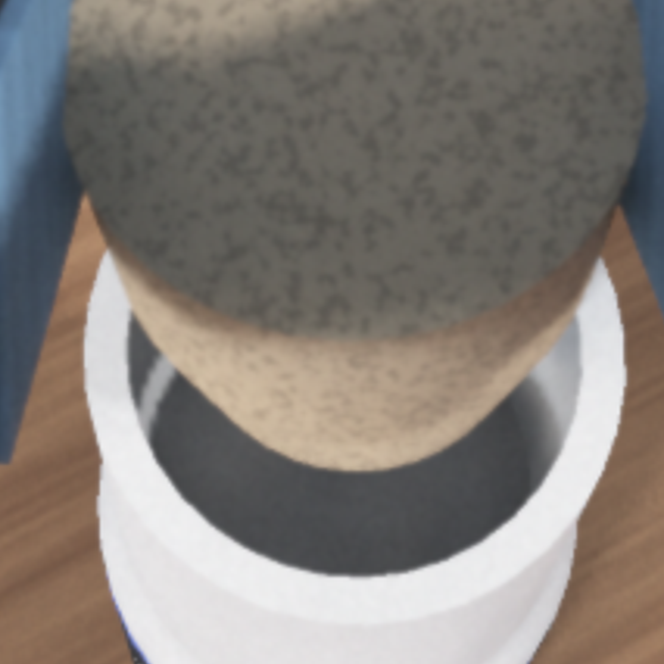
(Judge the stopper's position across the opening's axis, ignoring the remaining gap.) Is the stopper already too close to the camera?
No
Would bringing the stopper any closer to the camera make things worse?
No
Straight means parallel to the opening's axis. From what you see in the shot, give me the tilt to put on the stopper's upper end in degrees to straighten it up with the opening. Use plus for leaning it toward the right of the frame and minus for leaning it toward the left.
3°
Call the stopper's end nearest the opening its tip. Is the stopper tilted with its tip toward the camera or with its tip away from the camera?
It's tilted 3° with its tip toward the camera.
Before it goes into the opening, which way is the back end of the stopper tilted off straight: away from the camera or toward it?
The back end is tilted 3° away from the camera.
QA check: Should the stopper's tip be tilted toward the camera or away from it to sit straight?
The tip should be tilted 3° away from the camera.
